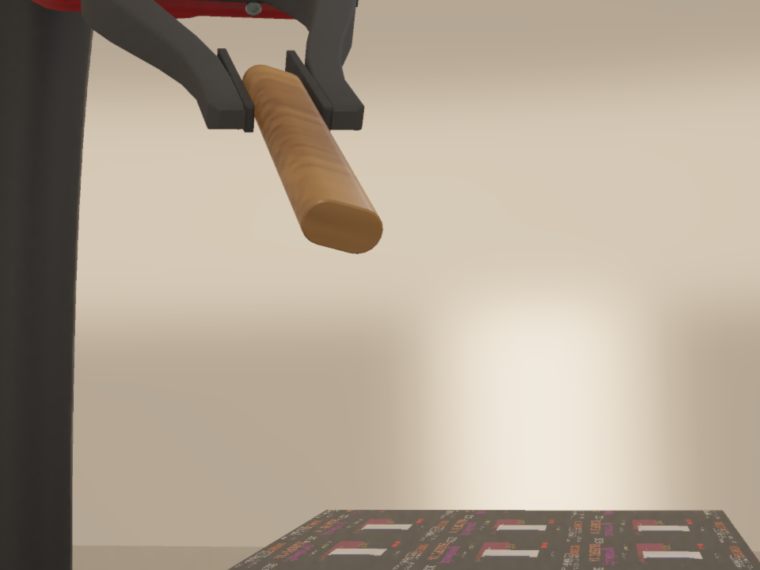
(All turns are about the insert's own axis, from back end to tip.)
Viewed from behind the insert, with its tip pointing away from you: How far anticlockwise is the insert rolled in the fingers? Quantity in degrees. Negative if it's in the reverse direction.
16
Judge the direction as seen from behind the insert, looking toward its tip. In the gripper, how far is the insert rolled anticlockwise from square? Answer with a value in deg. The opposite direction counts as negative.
16
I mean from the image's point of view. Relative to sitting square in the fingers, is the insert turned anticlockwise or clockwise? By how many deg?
Clockwise, 16°
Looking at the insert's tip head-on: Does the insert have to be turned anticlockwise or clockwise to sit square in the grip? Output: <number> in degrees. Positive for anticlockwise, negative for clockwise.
16
